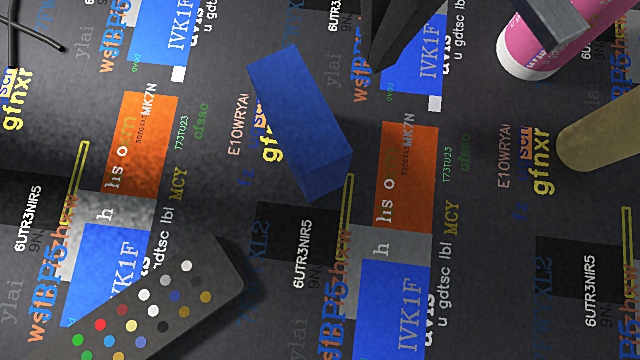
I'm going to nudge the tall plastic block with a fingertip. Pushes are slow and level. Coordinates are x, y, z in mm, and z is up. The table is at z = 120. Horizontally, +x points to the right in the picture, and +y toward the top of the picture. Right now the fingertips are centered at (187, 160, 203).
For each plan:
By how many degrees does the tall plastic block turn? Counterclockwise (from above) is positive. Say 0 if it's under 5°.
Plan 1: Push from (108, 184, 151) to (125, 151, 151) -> 0
